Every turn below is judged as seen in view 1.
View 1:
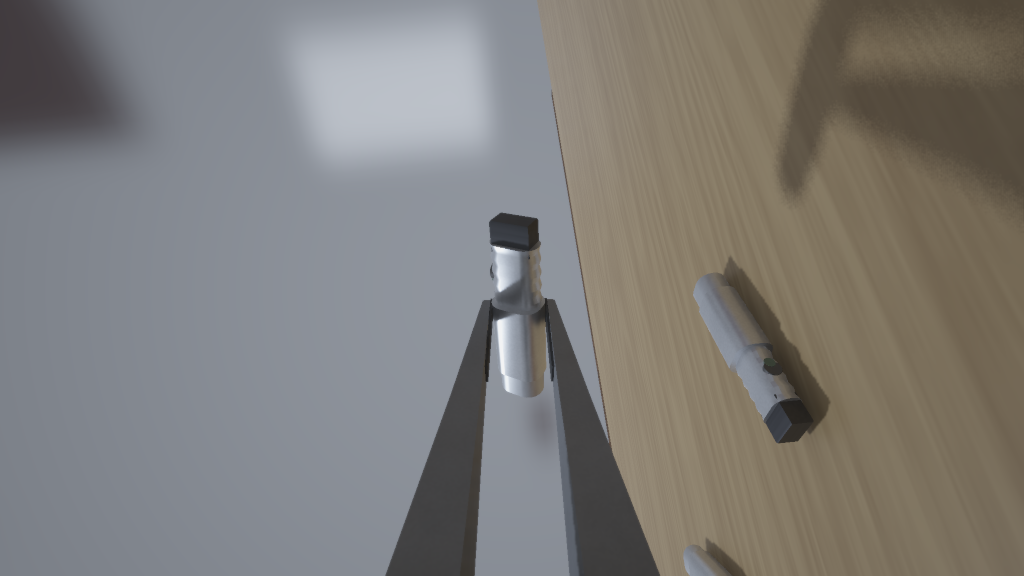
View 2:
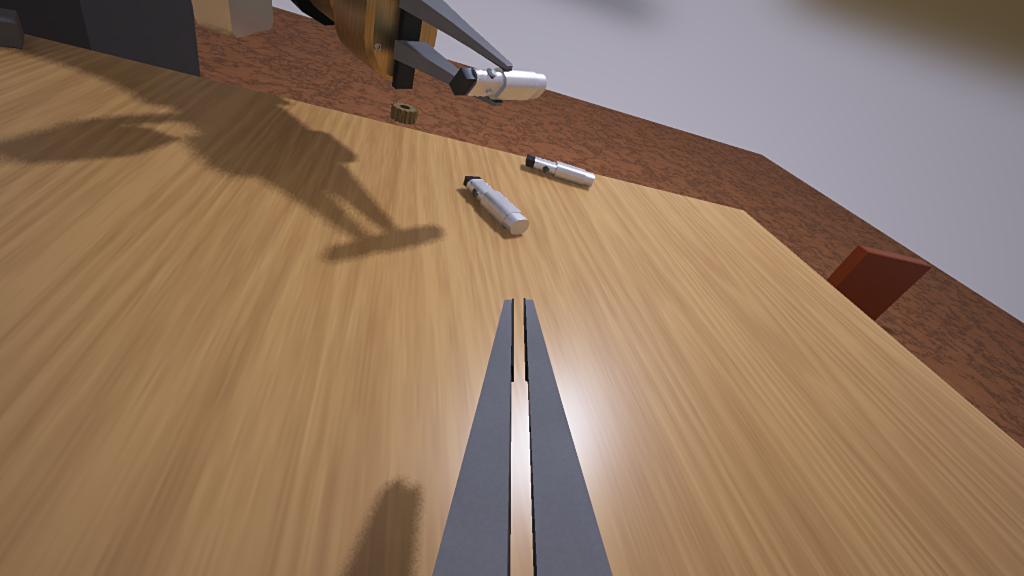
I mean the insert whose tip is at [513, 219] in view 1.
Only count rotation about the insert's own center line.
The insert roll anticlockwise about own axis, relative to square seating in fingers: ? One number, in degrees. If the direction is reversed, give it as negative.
-28
